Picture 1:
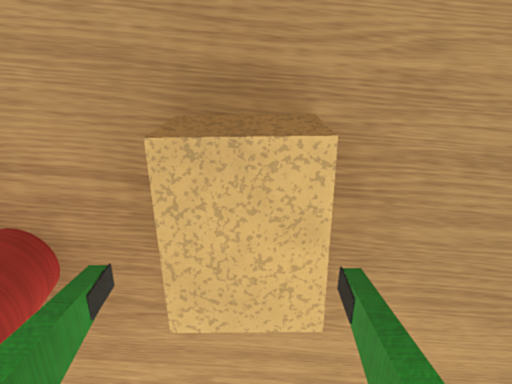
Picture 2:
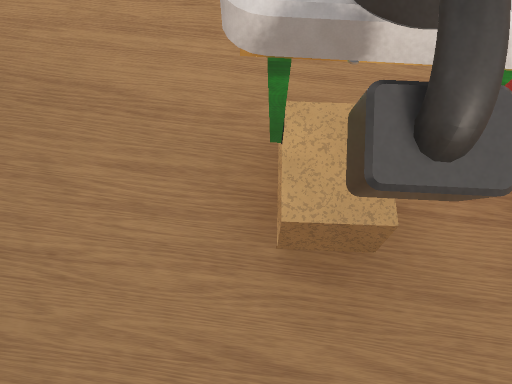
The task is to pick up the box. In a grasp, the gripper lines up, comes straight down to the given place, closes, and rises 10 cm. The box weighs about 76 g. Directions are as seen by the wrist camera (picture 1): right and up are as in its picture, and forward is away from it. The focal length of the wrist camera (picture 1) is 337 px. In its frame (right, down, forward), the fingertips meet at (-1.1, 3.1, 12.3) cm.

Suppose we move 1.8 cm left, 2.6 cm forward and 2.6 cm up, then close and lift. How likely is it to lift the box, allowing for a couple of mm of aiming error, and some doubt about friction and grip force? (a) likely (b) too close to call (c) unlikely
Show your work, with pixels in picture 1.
Open fingertips: (98, 200) and (284, 203)
Their height above the table: 3.1 cm
Way in: a finger hits the box at (288, 212).
Answer: c
